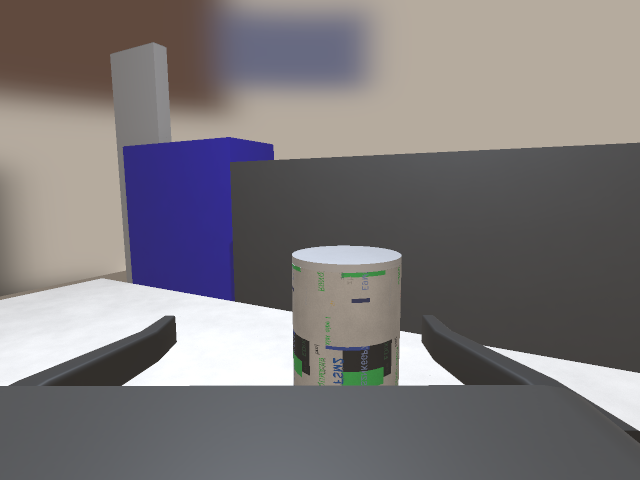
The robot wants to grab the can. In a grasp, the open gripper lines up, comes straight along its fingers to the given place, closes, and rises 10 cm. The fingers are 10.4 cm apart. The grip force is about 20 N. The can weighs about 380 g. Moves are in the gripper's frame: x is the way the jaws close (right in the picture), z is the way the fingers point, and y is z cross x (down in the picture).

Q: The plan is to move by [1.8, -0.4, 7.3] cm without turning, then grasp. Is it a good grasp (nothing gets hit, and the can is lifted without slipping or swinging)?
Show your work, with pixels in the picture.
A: Open fingertips: [250, 278] and [421, 278]
Their height above the table: 10.0 cm
Way in: clear.
The fingers overlap it by 0.8 cm from their tips.
They meet a corner or a slope.
That's too steep for friction to hold.
Answer: No.
